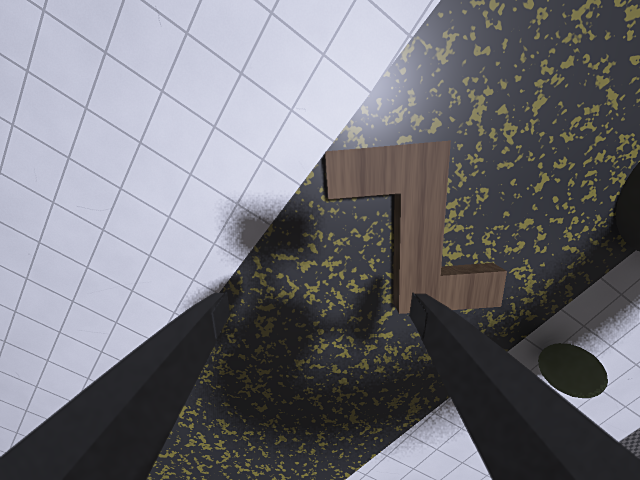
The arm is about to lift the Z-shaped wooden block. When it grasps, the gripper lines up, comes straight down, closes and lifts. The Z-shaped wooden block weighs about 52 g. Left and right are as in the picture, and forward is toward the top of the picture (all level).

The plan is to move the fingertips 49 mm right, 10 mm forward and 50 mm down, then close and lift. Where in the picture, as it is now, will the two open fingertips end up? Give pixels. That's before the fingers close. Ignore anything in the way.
(319, 253) and (456, 253)

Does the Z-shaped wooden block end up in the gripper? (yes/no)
yes

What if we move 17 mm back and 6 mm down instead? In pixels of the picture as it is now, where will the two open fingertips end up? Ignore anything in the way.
(235, 323) and (403, 323)

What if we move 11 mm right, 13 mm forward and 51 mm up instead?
(202, 354) and (501, 354)

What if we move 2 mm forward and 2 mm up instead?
(226, 303) and (412, 303)

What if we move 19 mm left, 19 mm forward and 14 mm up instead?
(173, 283) and (385, 284)
